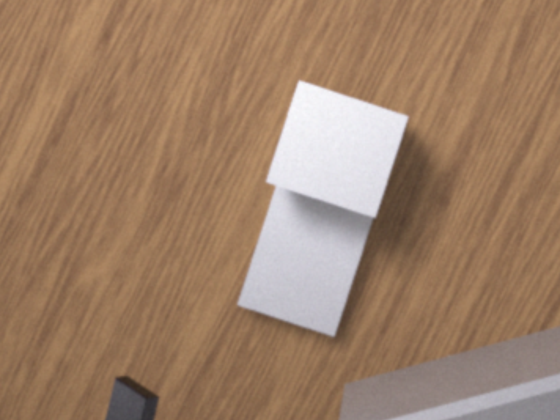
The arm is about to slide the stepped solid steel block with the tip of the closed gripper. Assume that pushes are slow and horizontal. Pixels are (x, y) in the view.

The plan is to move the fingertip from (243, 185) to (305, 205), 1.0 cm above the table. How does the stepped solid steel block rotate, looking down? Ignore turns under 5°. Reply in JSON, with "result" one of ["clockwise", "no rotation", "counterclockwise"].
{"result": "counterclockwise"}
